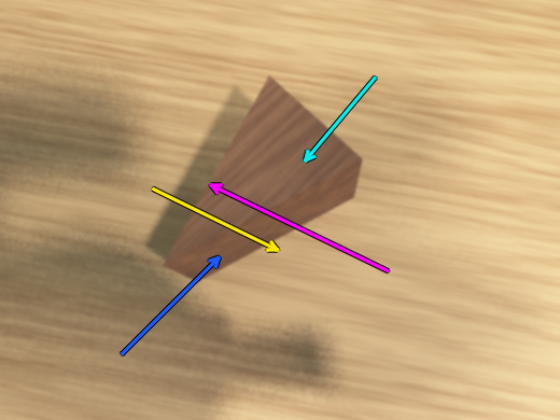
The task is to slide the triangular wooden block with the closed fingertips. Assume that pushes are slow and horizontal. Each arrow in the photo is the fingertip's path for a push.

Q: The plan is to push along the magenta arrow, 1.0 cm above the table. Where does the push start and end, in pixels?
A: From (387, 270) to (211, 185)

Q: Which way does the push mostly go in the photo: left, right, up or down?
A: left

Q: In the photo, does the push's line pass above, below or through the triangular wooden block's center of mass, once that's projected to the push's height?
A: Below it

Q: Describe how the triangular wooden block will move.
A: It slides, and turns clockwise by about 40° (seen from above).
